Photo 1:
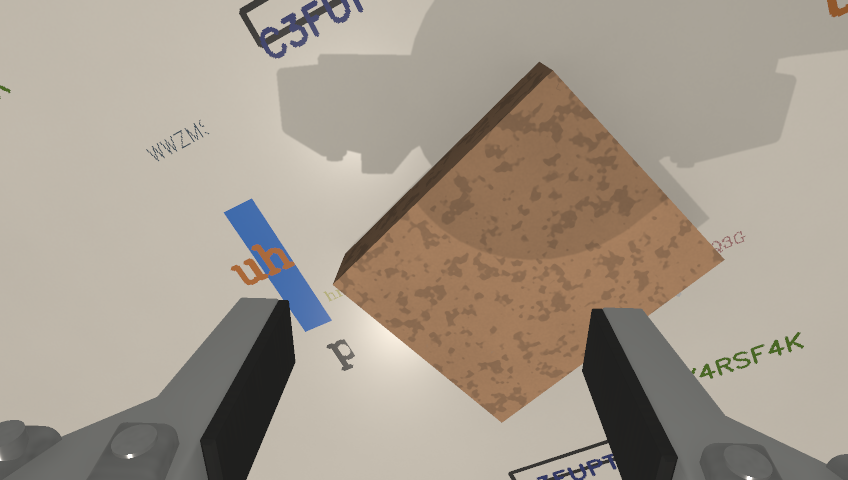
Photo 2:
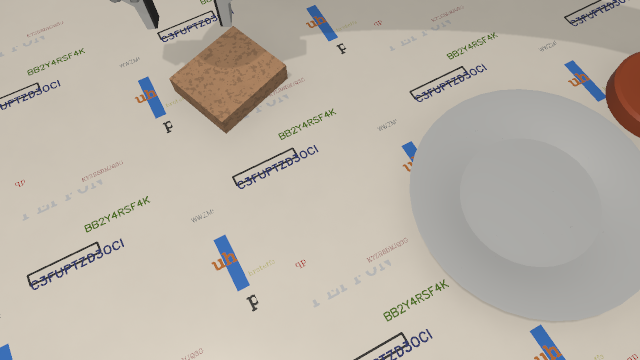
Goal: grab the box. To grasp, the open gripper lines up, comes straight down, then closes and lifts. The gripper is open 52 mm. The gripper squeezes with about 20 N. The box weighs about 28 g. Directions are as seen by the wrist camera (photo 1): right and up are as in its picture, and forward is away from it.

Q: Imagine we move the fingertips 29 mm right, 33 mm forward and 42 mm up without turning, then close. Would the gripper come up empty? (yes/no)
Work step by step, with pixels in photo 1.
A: Open fingertips: (448, 131) and (667, 135)
Their height above the table: 23 mm
Way in: clear.
Between the pads: nothing. They close 3 mm short of it.
Answer: yes

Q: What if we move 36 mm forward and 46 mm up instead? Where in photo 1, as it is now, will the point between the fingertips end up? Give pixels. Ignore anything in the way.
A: (434, 120)

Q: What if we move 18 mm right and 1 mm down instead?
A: (538, 339)
